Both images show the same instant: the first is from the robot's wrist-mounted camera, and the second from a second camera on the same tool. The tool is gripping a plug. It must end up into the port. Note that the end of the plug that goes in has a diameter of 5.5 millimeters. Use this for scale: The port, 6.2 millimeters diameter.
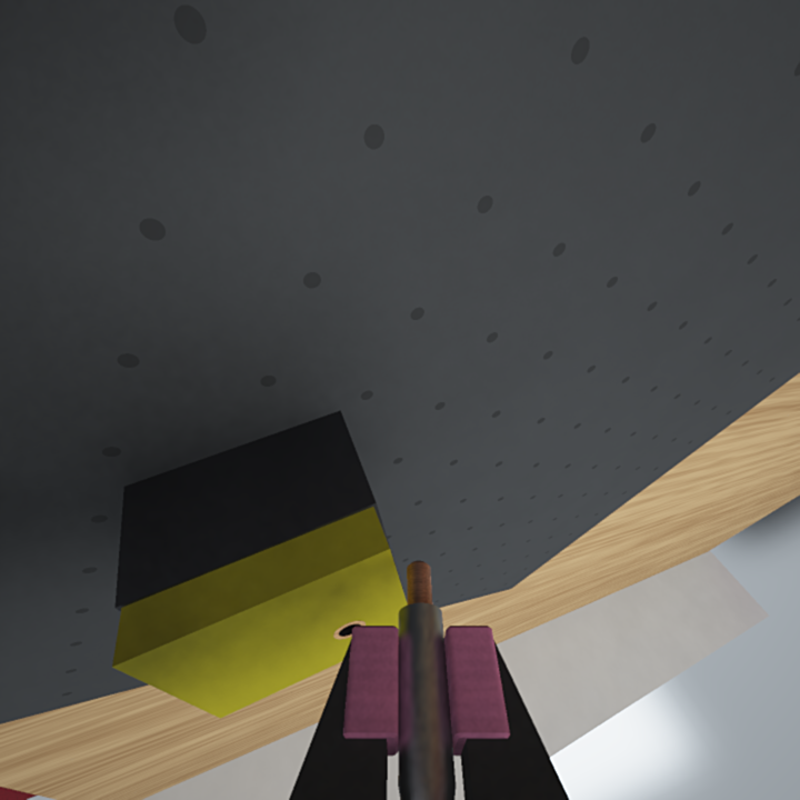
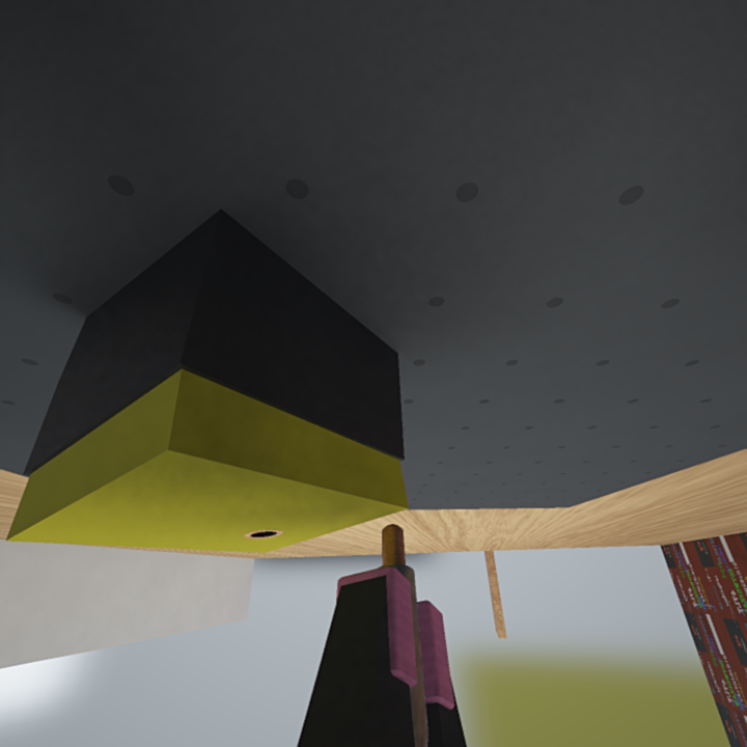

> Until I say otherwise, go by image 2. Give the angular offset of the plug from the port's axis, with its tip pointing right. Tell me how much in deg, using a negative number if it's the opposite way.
9

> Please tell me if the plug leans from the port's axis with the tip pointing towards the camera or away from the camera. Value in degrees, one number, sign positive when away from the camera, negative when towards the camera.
18

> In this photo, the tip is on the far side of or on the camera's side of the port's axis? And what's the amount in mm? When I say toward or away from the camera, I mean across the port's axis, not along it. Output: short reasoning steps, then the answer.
Image 2: tip at [392, 528], port at [263, 534]
Image 1: tip at [418, 565], port at [349, 630]
Let g be the gap along the axis, d the offset away from image 2's camera, and s the offset to the right in image 2
s ≈ 31.2 mm
In image 2 it looks 1.4 mm out along the axis: 0.98 g + 0.2 d - 0.03 s = 1.4
In image 1 it looks 18.8 mm across the axis (right is positive): 0.84 d + 0.54 s = 18.8
Solving: g = 1.9 mm, d = 2.3 mm
So: Far side, 2.3 mm
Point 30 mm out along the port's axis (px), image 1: [386, 772]
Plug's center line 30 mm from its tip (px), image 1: [424, 725]
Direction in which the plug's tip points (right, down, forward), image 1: [0.00, -0.61, 0.79]
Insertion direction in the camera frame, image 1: [-0.35, -0.59, 0.73]
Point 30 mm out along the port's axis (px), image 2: [260, 698]
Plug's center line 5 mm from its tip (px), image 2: [393, 547]
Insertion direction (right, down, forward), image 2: [-0.14, -0.83, 0.55]
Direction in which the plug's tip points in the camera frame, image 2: [0.00, -0.61, 0.79]
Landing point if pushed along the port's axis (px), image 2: [391, 519]
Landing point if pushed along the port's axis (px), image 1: [415, 557]

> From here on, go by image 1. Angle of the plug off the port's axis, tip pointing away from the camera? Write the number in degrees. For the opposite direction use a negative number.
4

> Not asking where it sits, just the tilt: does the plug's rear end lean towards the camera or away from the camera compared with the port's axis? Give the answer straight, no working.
Towards
